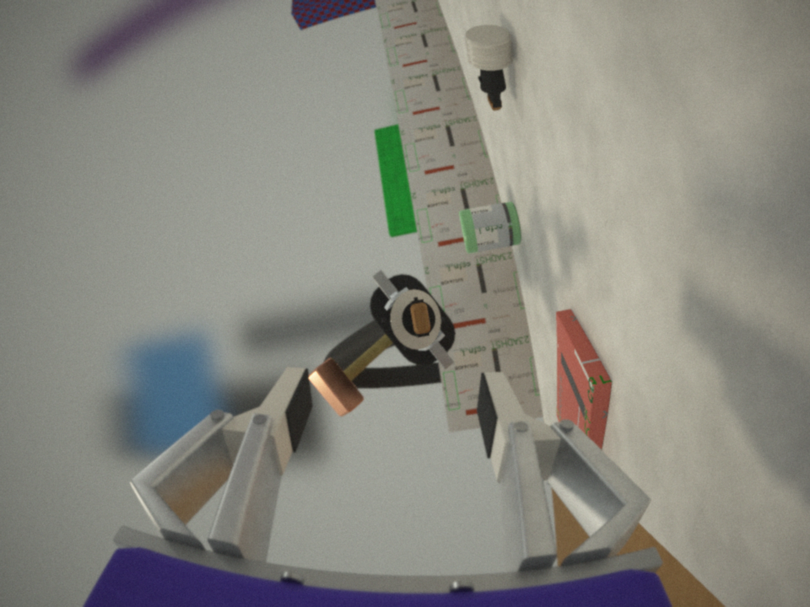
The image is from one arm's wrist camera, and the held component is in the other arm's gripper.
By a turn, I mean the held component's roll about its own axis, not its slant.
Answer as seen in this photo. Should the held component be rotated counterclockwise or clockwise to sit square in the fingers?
Counterclockwise
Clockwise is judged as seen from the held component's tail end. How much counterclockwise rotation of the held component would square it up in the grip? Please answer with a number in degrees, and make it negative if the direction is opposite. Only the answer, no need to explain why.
-29
